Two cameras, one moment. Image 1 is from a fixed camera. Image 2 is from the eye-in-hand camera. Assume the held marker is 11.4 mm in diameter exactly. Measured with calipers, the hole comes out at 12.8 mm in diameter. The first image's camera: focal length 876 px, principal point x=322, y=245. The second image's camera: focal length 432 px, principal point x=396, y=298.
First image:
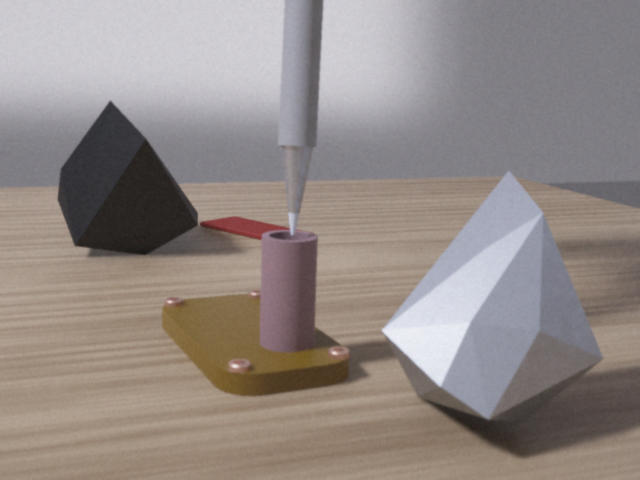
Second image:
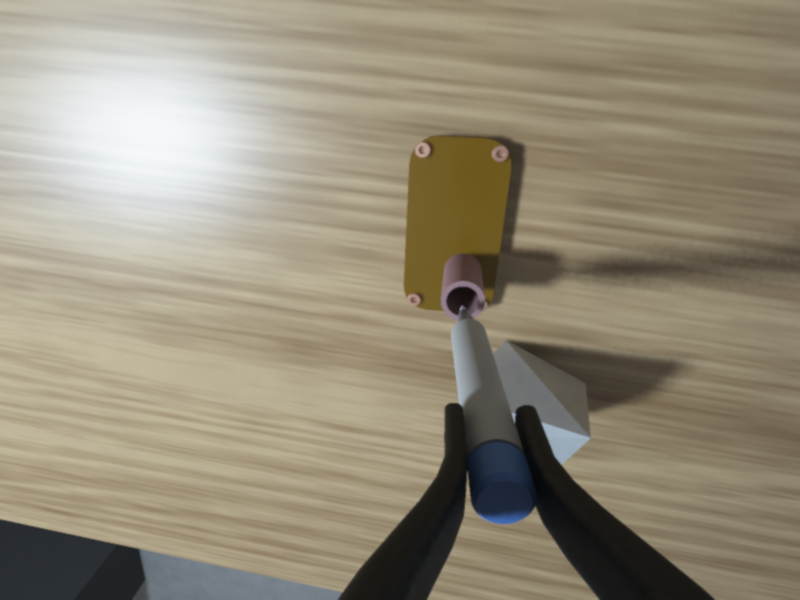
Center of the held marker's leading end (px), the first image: x=292, y=235
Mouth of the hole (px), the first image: x=289, y=235
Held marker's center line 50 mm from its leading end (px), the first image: x=301, y=65
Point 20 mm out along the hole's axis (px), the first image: x=291, y=169
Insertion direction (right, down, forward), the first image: [-0.03, 0.98, 0.22]
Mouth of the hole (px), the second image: x=462, y=301
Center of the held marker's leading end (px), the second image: x=462, y=307
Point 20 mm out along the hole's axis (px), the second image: x=462, y=325
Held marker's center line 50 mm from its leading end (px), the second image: x=475, y=368
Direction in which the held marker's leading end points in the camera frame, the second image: [0.07, -0.33, 0.94]
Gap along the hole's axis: 1 mm
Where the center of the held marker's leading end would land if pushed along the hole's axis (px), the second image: x=462, y=306
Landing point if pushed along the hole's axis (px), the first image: x=292, y=237
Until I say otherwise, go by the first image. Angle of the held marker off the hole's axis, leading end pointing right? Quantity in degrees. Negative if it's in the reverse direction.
-1.2
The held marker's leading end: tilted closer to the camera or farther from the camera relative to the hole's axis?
Closer
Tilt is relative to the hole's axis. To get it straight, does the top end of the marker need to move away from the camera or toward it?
Toward
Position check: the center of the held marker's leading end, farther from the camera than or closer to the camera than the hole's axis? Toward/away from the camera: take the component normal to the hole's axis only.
Closer
